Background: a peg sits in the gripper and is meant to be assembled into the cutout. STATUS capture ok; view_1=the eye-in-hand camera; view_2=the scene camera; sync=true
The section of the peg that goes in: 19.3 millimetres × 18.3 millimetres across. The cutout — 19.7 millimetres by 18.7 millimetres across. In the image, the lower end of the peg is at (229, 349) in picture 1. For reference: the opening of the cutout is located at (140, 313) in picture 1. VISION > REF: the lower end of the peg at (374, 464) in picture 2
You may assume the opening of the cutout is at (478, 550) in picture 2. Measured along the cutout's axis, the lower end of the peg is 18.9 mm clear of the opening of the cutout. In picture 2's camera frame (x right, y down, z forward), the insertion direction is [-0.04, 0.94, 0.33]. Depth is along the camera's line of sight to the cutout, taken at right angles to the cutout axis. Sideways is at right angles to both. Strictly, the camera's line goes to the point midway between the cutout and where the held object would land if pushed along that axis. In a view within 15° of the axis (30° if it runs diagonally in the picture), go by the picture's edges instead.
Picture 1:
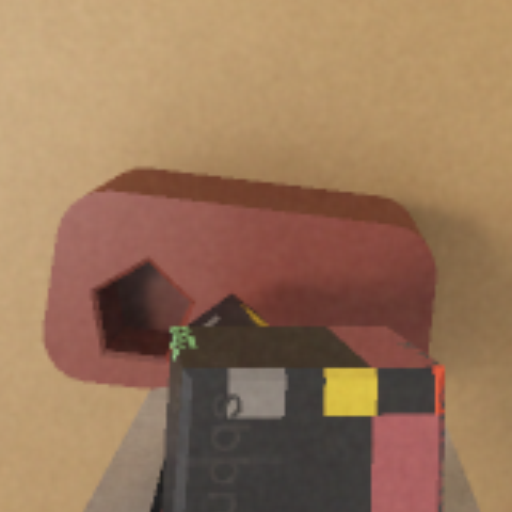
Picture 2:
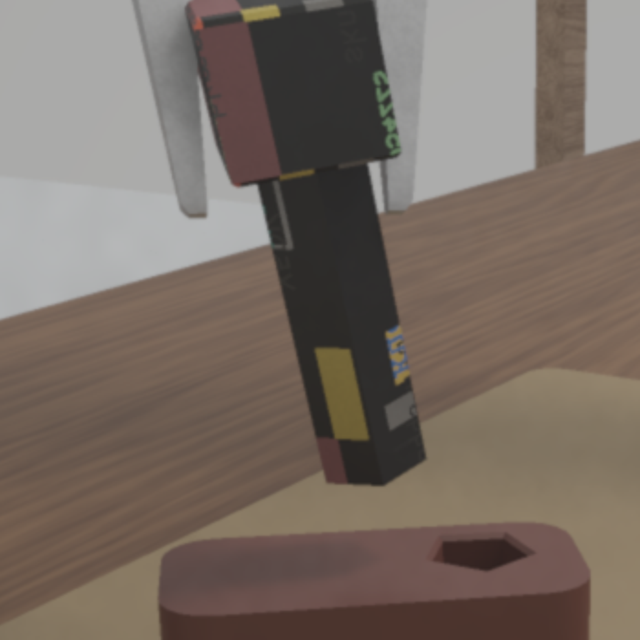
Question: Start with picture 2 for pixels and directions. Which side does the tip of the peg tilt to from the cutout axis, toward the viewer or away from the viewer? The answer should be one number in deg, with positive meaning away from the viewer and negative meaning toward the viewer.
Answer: 7.5
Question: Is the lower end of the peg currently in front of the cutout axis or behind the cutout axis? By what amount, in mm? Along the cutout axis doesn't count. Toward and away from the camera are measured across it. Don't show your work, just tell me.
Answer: In front, 2.8 mm
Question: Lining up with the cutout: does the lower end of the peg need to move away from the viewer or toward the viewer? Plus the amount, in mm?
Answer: Away, 2.8 mm
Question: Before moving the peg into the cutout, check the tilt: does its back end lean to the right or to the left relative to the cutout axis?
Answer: Left
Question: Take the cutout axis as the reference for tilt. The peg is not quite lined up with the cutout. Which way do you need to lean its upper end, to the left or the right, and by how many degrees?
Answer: To the right, 9.2°
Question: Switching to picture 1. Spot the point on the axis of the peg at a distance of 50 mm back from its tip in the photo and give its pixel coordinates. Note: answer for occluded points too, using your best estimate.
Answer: (264, 419)
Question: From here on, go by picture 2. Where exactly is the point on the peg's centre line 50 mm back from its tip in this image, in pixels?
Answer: (320, 213)
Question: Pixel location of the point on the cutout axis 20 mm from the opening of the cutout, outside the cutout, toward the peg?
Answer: (478, 453)
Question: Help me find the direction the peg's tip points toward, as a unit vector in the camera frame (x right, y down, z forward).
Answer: [0.09, 0.88, 0.47]
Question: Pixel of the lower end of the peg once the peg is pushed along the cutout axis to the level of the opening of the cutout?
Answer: (376, 557)
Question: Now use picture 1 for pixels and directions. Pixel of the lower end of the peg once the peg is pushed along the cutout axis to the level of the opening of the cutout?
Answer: (237, 322)
